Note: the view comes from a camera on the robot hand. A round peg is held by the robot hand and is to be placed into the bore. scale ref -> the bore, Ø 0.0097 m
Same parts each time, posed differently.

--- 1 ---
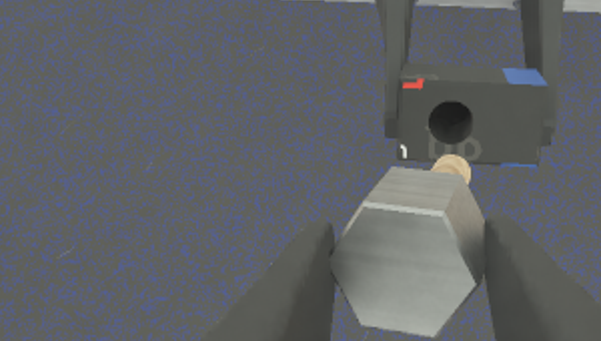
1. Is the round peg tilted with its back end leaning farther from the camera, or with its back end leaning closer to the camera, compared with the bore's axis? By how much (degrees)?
closer, 2 degrees

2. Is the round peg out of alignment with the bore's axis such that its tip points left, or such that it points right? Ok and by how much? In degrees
right, 10 degrees

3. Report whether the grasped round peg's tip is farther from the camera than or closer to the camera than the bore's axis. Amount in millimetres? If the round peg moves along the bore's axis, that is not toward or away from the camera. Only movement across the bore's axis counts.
farther, 4.8 mm

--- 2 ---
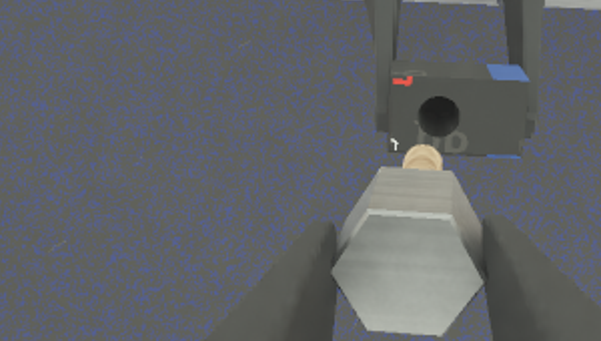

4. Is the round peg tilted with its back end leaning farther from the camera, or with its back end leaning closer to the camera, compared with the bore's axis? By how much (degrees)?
0 degrees

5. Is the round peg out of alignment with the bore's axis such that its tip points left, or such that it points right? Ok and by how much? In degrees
right, 3 degrees

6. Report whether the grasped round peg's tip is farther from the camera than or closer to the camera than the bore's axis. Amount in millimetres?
farther, 1.7 mm

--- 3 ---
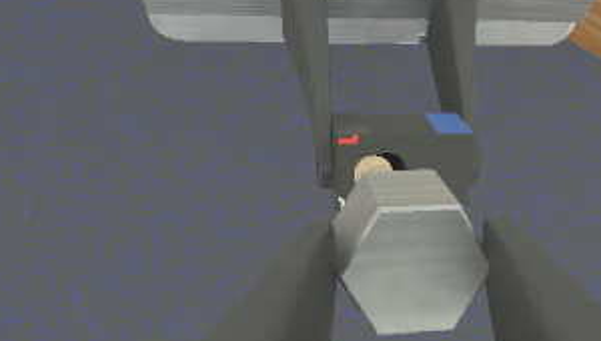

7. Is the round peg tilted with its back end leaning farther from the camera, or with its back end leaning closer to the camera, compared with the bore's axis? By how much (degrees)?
closer, 2 degrees

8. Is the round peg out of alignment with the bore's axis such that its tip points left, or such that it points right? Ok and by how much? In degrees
left, 2 degrees

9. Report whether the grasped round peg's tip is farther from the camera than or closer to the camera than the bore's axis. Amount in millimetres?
closer, 8.1 mm

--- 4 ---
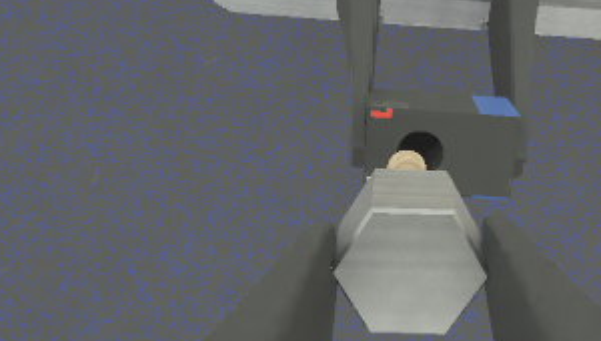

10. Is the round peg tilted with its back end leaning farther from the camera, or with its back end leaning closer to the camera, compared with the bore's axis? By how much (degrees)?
0 degrees

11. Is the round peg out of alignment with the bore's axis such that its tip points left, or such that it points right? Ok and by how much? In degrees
0 degrees

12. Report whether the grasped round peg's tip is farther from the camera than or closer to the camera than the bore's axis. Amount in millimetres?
closer, 0.3 mm

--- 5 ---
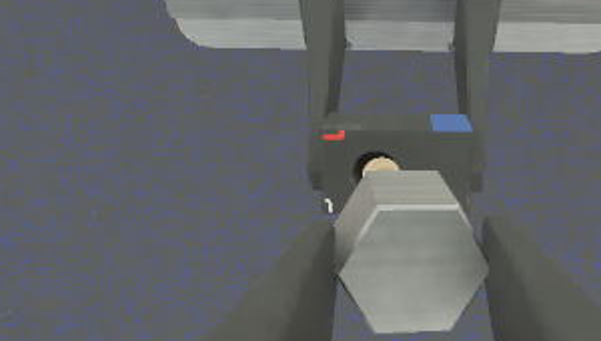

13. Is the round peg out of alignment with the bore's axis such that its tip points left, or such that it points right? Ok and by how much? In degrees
left, 8 degrees

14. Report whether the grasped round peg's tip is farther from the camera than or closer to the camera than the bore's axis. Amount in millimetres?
closer, 2.5 mm

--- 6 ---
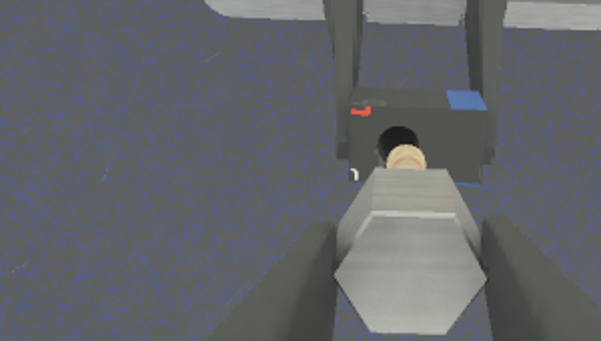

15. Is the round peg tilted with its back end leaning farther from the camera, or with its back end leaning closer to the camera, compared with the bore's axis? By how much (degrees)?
0 degrees

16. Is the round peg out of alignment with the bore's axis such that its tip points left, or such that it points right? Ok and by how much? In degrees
0 degrees

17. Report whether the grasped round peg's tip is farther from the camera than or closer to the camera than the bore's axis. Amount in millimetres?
closer, 4.4 mm

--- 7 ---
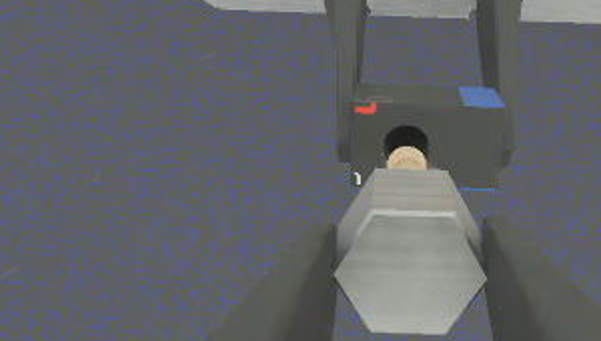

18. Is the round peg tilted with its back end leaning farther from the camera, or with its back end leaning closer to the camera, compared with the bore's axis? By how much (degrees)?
0 degrees

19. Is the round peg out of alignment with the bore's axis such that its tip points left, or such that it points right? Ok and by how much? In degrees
0 degrees

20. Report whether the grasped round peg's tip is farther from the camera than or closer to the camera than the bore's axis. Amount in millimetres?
0.0 mm

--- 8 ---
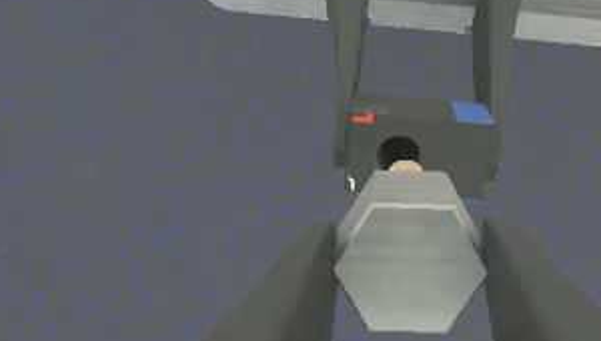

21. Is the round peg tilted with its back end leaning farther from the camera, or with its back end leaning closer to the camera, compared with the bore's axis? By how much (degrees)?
closer, 5 degrees

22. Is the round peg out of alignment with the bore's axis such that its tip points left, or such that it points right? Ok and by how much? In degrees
0 degrees

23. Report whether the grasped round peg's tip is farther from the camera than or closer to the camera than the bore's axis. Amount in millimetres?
closer, 1.4 mm
